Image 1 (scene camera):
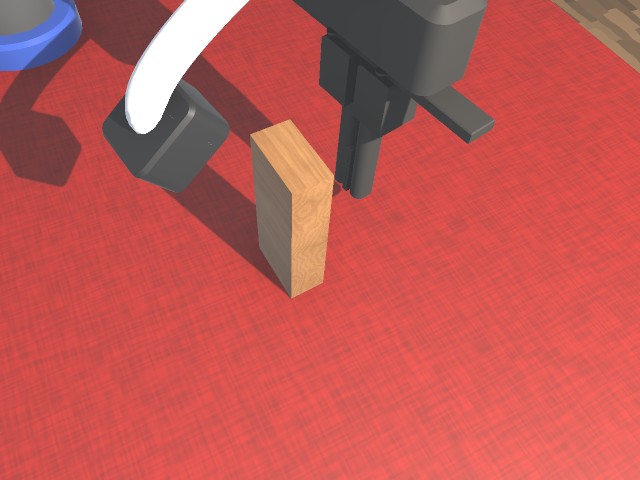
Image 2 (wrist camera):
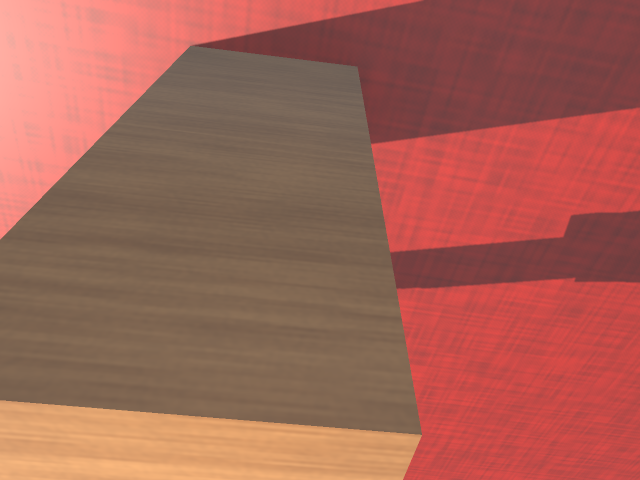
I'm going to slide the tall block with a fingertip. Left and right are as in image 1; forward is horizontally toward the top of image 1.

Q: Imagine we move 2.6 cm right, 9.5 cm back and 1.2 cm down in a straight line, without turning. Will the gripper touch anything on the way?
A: No.
